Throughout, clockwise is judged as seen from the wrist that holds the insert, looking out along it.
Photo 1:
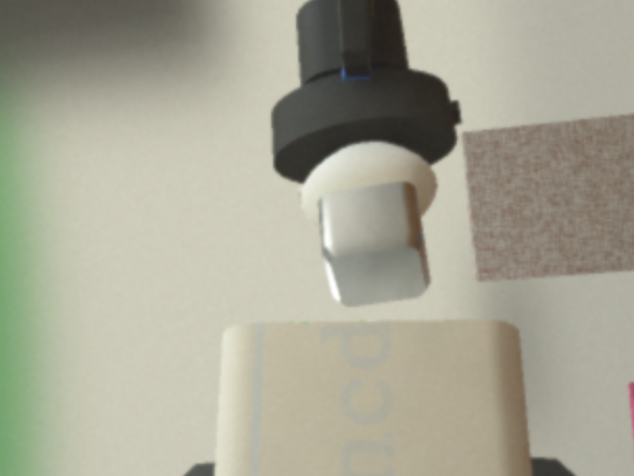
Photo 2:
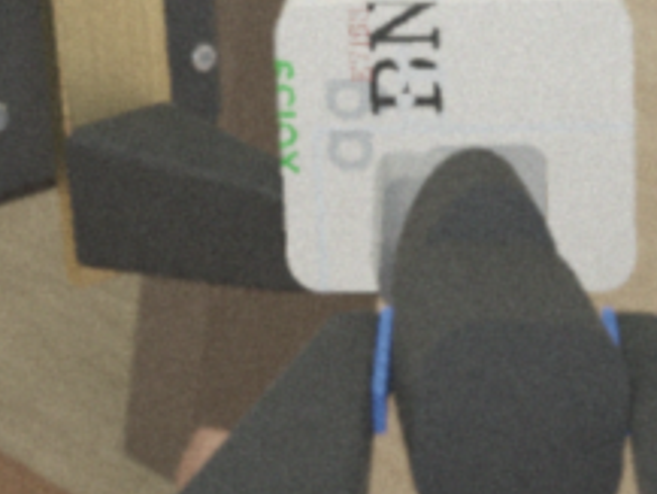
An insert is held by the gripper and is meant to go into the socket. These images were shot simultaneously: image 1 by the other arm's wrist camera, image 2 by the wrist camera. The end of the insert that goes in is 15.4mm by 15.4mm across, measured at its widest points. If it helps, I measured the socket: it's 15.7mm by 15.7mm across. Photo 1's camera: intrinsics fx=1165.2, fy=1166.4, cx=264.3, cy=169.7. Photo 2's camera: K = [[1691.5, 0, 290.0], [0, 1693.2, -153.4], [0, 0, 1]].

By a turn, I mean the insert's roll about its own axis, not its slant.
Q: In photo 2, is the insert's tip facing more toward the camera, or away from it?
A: Away
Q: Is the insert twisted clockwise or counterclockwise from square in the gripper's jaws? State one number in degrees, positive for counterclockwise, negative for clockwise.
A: -5
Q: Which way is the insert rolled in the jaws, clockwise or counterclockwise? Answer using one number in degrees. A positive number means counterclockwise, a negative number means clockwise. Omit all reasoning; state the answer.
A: -5
